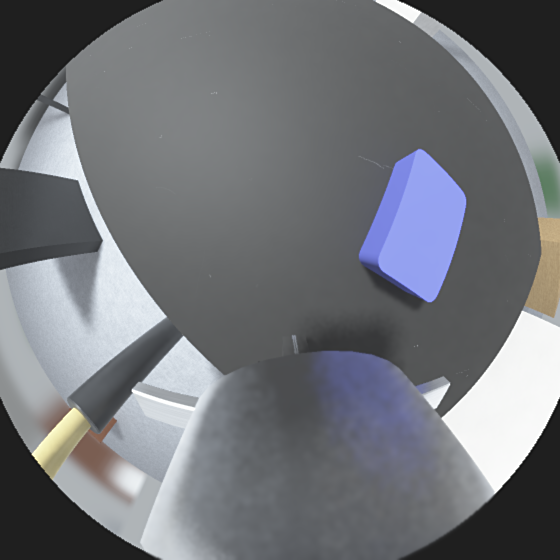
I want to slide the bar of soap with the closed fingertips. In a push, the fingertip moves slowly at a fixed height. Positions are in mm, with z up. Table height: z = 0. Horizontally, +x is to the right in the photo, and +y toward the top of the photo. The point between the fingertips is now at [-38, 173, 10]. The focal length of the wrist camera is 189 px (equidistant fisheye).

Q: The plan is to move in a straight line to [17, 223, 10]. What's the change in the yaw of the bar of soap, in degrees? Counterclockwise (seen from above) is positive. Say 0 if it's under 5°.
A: 0

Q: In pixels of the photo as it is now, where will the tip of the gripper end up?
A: [389, 256]

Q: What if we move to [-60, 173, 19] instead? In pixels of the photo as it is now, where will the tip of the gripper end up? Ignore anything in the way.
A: [252, 351]

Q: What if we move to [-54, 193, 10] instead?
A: [263, 310]

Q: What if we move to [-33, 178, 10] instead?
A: [302, 334]
